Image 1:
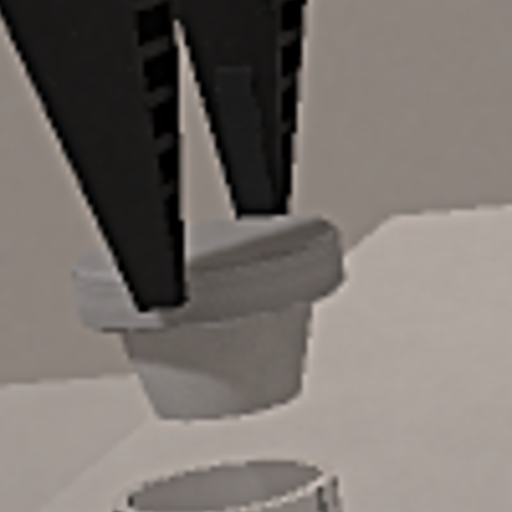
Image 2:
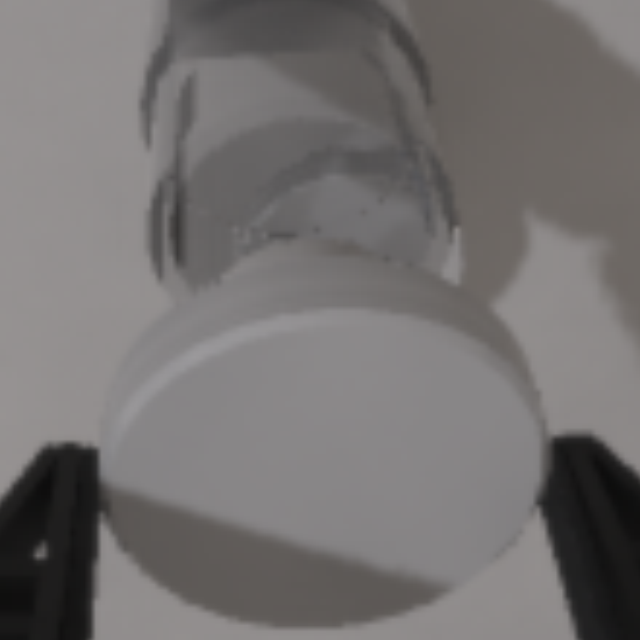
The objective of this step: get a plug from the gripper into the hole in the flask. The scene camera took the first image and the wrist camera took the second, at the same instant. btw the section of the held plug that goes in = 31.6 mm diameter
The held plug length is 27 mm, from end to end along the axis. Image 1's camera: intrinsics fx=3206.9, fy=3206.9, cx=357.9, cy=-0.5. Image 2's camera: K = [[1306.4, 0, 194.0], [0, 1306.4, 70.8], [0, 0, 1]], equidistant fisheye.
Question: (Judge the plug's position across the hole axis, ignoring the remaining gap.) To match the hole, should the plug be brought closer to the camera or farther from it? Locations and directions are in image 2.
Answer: Closer
